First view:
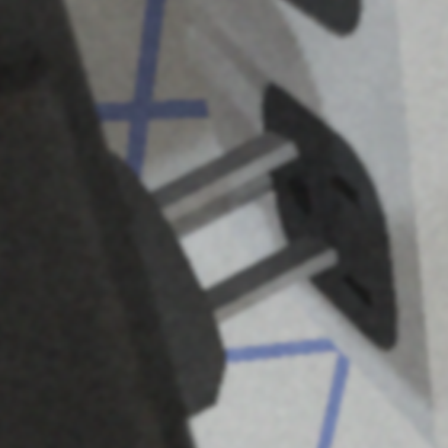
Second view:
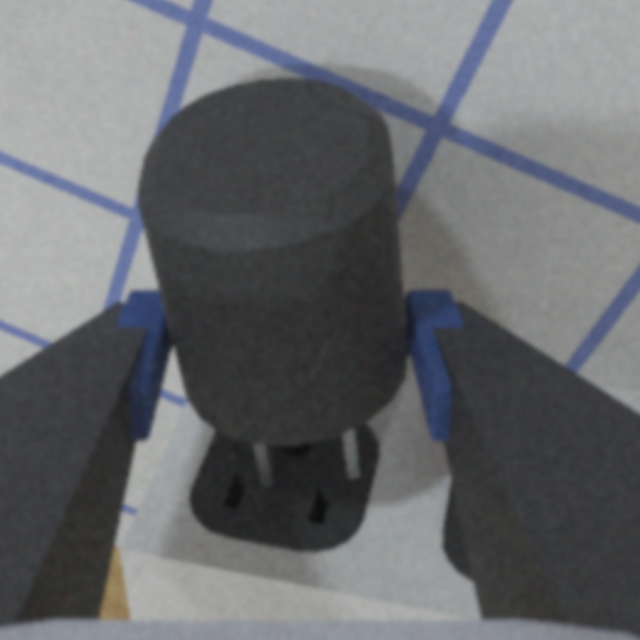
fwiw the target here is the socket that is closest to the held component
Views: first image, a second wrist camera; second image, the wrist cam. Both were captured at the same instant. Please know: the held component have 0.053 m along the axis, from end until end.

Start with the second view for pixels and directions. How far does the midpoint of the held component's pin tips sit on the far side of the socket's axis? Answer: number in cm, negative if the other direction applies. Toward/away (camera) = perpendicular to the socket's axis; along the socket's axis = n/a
0.42
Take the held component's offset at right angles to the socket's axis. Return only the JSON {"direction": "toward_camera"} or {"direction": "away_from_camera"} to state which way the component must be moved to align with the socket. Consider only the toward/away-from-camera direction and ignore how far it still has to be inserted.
{"direction": "toward_camera"}
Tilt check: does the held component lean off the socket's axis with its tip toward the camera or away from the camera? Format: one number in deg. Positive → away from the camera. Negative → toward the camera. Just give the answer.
-1
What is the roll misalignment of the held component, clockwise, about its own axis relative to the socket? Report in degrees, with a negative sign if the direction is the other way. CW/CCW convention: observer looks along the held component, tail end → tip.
-14
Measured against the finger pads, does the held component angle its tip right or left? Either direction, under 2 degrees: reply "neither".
Right
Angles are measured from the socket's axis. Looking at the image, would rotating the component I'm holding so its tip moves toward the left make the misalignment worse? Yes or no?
No
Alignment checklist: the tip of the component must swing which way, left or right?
left
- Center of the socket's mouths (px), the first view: (325, 215)
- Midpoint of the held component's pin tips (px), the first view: (286, 183)
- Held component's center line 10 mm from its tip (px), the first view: (206, 225)
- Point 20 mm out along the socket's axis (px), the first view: (155, 283)
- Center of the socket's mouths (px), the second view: (286, 471)
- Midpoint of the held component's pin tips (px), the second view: (310, 443)
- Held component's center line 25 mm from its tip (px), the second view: (289, 315)
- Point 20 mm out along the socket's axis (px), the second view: (286, 373)
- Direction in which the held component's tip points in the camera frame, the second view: [0.12, 0.78, 0.62]
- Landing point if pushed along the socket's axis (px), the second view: (309, 451)
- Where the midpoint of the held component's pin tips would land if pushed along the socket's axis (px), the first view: (301, 177)
